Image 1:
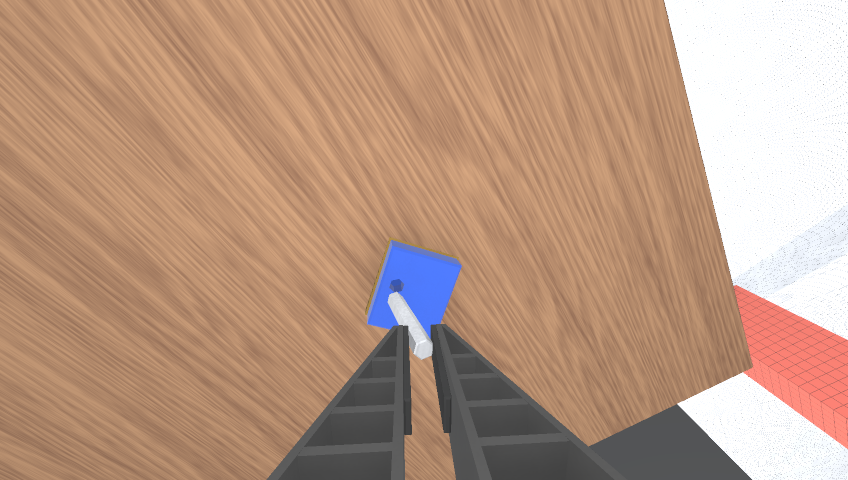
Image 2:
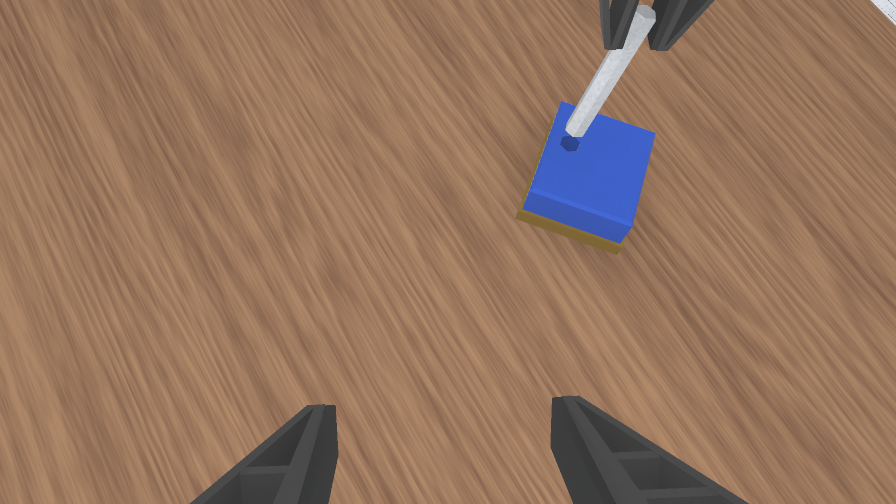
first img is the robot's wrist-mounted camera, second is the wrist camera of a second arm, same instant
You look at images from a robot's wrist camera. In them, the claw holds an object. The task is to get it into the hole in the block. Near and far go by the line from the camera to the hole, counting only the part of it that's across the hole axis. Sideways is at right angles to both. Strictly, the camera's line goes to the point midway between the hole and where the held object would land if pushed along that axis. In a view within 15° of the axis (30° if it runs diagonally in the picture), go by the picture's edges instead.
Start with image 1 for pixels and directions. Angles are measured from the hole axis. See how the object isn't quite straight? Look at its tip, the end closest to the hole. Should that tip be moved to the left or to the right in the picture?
Right

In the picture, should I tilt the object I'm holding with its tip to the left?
No

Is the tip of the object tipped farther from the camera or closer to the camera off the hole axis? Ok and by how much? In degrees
Farther, 3 degrees

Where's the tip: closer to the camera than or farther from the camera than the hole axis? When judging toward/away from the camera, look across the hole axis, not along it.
Farther

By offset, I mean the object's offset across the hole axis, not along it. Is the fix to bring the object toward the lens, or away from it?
Toward the lens, 2.2 mm.

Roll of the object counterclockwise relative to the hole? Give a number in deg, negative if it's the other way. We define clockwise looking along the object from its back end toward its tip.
+4
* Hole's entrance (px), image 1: (396, 285)
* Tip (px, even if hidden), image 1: (394, 298)
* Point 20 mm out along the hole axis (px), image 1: (399, 302)
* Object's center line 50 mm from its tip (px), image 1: (422, 347)
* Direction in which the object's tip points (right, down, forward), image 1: [-0.27, -0.18, 0.95]
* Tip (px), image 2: (574, 130)
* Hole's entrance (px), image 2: (570, 143)
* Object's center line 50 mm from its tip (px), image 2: (642, 17)
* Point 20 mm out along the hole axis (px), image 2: (585, 108)
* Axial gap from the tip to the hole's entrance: 10.7 mm
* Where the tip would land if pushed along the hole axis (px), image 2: (566, 148)
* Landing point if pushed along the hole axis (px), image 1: (393, 290)

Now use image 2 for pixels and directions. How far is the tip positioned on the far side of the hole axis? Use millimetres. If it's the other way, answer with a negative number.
-2.9

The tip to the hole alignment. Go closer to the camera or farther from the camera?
Farther
